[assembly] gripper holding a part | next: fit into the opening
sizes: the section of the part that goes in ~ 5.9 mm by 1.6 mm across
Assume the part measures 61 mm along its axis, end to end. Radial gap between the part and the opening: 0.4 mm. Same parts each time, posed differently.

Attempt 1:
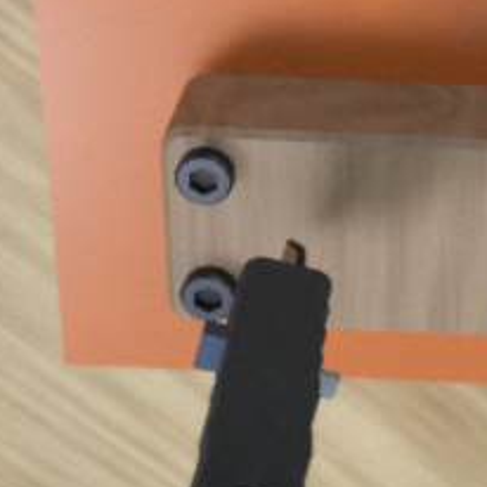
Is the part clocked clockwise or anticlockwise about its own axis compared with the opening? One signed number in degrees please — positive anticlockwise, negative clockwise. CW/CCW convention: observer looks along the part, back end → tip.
-15

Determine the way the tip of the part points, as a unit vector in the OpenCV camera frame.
[-0.01, -0.38, 0.92]

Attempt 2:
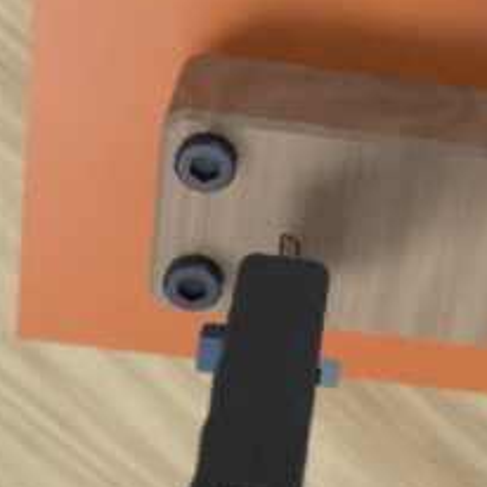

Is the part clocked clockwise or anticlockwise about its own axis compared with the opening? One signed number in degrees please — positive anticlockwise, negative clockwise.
0

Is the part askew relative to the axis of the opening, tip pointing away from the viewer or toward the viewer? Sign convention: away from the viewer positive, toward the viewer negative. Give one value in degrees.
0

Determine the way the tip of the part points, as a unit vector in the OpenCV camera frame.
[-0.01, -0.40, 0.92]

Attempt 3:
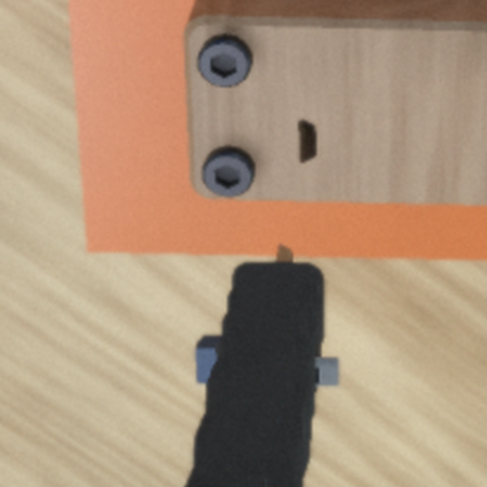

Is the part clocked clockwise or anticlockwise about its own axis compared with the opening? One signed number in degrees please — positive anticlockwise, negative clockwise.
0

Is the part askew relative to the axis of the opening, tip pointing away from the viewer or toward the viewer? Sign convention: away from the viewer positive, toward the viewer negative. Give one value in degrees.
0

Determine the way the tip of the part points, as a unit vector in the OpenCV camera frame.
[-0.01, -0.38, 0.92]

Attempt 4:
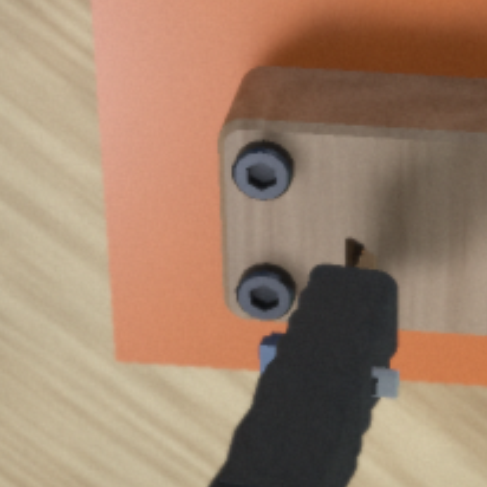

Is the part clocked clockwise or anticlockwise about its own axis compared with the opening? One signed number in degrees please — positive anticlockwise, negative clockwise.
0

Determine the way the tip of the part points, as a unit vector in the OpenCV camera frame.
[0.17, -0.37, 0.91]

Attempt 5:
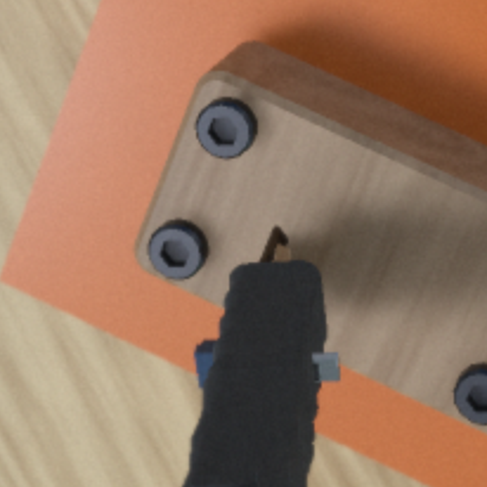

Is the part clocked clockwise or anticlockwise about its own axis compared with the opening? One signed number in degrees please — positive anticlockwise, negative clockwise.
+25

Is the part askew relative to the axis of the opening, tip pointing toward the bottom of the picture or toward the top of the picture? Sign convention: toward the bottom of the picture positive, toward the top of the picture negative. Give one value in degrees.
-11

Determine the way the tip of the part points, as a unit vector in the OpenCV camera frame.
[-0.01, -0.38, 0.92]

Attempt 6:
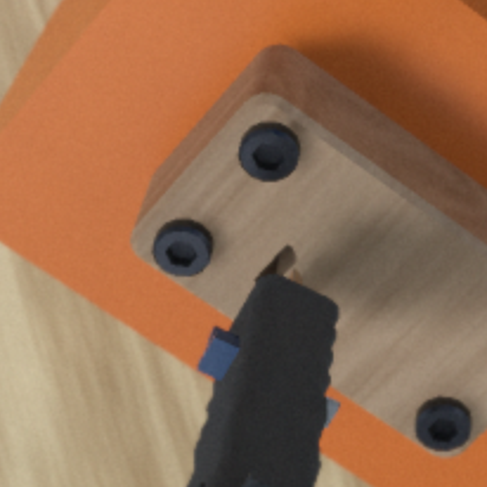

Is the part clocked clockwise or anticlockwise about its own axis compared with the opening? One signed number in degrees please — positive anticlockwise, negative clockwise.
+11

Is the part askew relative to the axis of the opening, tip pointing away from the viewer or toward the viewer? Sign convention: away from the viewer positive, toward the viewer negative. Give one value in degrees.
+2

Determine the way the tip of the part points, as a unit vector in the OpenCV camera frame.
[-0.01, -0.32, 0.95]

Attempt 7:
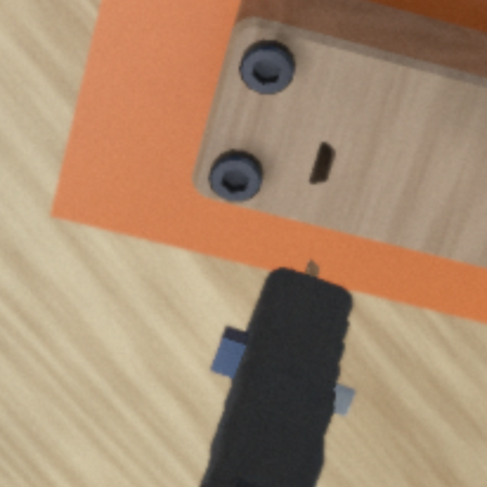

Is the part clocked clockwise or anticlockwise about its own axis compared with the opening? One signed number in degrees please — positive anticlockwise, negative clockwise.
-4

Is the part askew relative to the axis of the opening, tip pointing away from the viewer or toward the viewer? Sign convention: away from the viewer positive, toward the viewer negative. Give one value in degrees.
+2

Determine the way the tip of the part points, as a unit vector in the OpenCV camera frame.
[0.03, -0.34, 0.94]

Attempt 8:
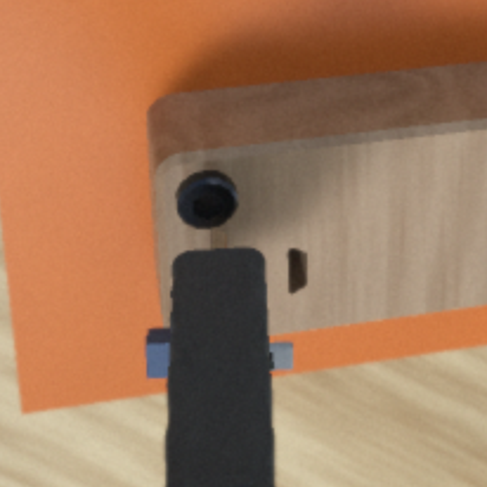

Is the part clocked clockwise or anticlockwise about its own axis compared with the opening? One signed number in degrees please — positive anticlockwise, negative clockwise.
0

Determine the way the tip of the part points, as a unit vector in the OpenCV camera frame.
[-0.15, -0.43, 0.89]
